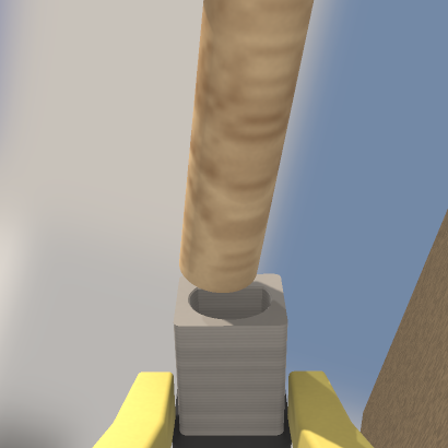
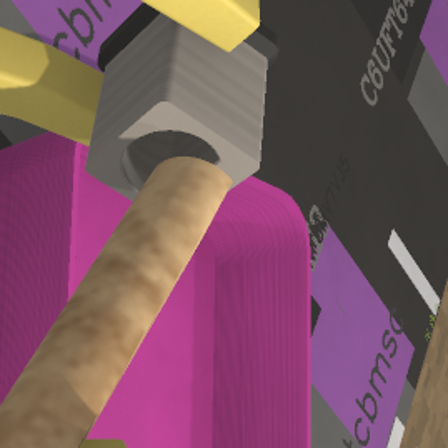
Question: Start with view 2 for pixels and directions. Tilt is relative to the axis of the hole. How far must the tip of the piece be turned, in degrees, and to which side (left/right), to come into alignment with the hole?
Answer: 17.2 degrees, left
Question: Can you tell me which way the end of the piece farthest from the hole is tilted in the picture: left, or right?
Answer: Left
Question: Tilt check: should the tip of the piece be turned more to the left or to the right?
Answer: left
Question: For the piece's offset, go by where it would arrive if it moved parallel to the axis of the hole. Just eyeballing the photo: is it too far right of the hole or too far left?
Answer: It's too far right.
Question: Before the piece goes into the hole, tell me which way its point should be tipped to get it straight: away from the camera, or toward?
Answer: Toward
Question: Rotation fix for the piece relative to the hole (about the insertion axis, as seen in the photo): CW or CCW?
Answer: CW
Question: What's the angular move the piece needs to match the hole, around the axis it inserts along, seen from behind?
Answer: 24.1 degrees clockwise
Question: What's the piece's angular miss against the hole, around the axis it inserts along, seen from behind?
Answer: 24.1 degrees counterclockwise
